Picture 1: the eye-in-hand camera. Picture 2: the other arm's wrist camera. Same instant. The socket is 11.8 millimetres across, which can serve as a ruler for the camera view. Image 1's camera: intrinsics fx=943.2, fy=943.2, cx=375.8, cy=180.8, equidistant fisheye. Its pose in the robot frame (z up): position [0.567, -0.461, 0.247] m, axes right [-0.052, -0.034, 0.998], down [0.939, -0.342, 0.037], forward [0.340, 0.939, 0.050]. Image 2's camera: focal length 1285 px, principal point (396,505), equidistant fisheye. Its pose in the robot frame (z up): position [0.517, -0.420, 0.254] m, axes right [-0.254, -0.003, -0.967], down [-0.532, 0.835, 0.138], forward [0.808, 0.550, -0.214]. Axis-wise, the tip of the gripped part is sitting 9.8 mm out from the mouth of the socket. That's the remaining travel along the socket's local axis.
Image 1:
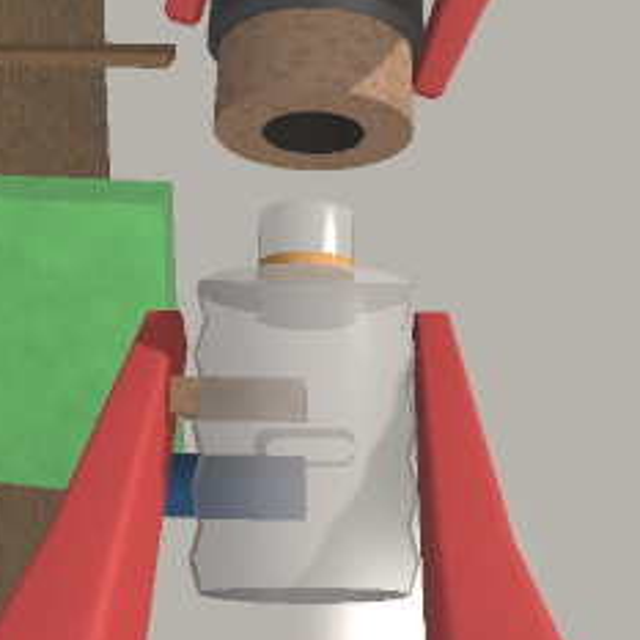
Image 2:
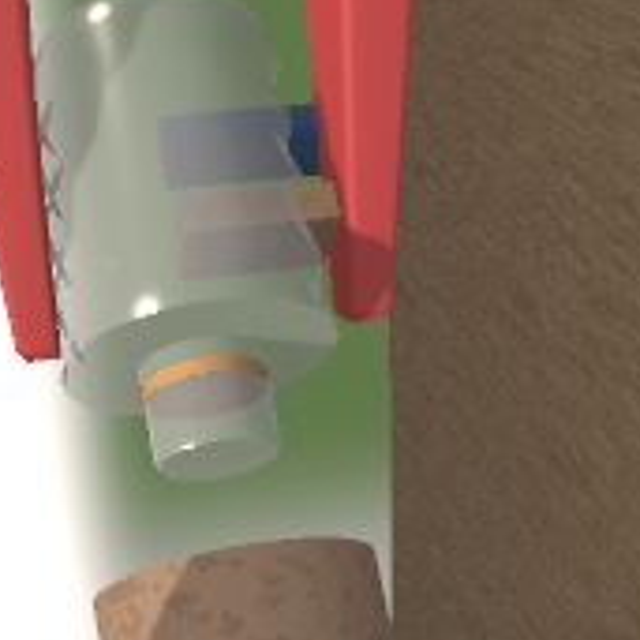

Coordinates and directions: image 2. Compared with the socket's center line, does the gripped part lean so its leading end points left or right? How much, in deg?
0°
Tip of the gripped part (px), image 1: (307,214)
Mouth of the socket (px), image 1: (313,133)
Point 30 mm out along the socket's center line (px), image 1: (308,401)
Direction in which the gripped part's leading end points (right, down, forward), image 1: [-0.01, -0.94, 0.35]
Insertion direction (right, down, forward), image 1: [0.00, -0.93, 0.36]
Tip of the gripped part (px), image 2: (219,460)
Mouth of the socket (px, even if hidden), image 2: (234,580)
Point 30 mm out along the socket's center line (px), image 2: (174,243)
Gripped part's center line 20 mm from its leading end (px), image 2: (179,242)
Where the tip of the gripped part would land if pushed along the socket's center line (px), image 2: (241,578)
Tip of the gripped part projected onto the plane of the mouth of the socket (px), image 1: (309,131)

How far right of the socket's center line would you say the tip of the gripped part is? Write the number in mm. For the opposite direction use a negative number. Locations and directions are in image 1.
-0.5

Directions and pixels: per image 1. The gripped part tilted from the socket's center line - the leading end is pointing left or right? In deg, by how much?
0°
